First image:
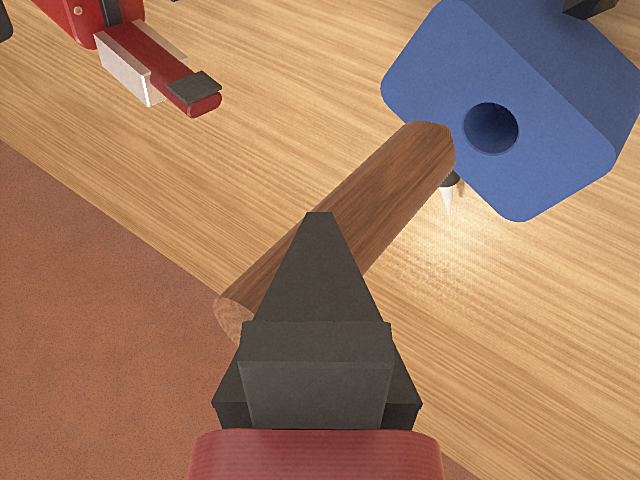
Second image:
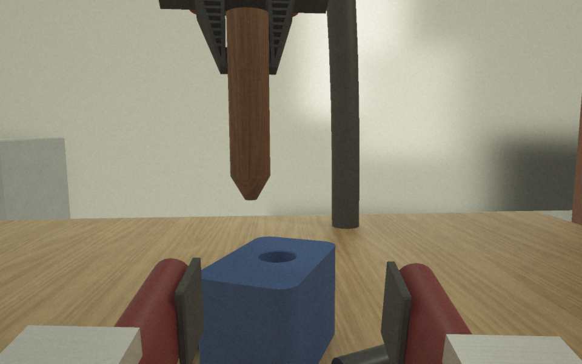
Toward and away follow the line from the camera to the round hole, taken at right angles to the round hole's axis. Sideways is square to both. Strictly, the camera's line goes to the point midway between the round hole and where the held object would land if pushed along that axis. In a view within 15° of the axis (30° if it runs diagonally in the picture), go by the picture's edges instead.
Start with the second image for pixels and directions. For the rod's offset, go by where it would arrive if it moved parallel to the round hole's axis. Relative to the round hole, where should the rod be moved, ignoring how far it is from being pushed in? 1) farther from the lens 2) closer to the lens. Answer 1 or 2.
1
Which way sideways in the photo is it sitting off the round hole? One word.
left
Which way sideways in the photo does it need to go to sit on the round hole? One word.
right
